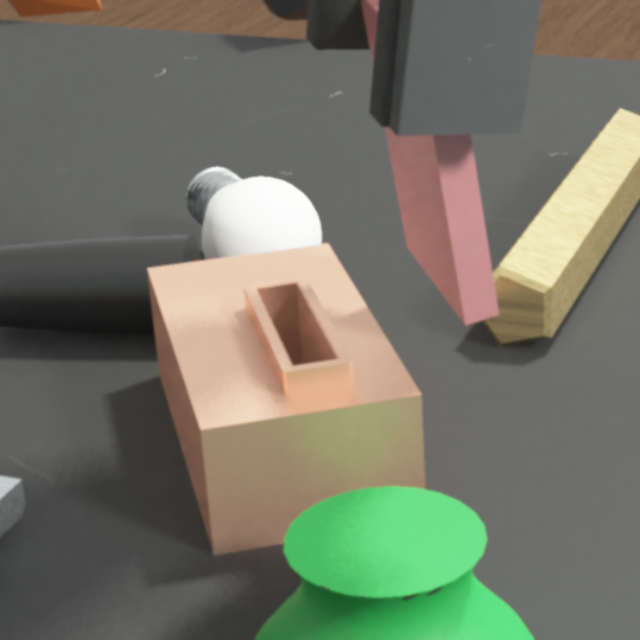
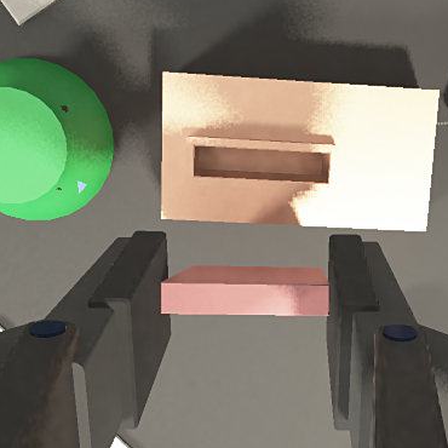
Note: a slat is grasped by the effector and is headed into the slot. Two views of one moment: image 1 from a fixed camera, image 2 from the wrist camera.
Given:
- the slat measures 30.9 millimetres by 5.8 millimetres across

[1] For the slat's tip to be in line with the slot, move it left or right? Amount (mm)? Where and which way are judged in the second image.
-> Right, 1.8 mm
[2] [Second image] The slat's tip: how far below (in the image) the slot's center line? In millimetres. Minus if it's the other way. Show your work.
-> Tip at x=257, y=278, slot at x=262, y=164
Gap along the axis ≈ 3.2 mm
Pushed straight in, it lands at x=257, y=275
Its miss has a component of 110.5 px down in the image
Scale that way ≈ 4.07 px/mm
Offset = 110.5 / 4.07 = 27.1 mm
Answer: 27.1
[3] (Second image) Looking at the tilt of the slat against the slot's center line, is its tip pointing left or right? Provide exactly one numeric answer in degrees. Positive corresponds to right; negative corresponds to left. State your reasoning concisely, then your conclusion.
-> Tip at x=257, y=278
30 mm back along its center line: x=250, y=290
If it were straight, that would be at x=258, y=311
The difference has a component of 7.5 px left
At about 4.88 px/mm, that's 7.5 / 4.88 = 1.5 mm
Its back end leans asin(1.5 / 30) = 3° that way, so its tip points right
Answer: 3
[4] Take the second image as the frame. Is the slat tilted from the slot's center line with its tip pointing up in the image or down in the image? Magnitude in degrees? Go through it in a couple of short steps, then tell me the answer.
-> Tip at x=257, y=278
30 mm back along its center line: x=250, y=290
If it were straight, that would be at x=258, y=311
The difference has a component of 21.1 px up in the image
At about 4.69 px/mm, that's 21.1 / 4.69 = 4.5 mm
Its back end leans asin(4.5 / 30) = 9° that way, so its tip points down in the image
Answer: Down, 9°
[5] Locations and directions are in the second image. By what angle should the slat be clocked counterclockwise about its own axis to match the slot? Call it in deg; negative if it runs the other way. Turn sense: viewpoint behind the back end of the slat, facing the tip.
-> -2
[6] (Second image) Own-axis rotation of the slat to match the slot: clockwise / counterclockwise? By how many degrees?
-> Clockwise, 2°
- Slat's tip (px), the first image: x=451, y=280
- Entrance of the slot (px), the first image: x=294, y=320
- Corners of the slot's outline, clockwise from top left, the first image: x=256, y=287, x=296, y=281, x=337, y=358, x=293, y=365
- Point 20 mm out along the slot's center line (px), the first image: x=286, y=208
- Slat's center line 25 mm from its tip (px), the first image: x=428, y=147
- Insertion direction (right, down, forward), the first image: [0.05, 0.90, 0.43]
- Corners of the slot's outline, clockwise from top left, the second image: x=194, y=145, x=330, y=153, x=328, y=183, x=193, y=176
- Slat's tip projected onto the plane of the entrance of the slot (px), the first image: x=451, y=297
